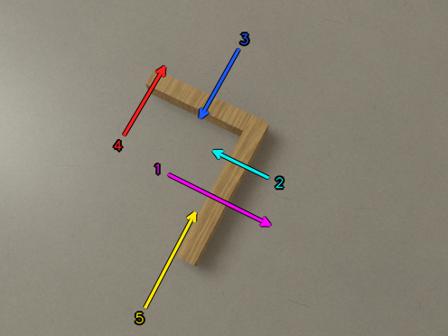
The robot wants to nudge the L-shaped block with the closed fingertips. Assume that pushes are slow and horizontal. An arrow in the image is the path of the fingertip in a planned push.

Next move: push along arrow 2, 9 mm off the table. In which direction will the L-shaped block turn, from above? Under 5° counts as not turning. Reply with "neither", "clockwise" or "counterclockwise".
neither
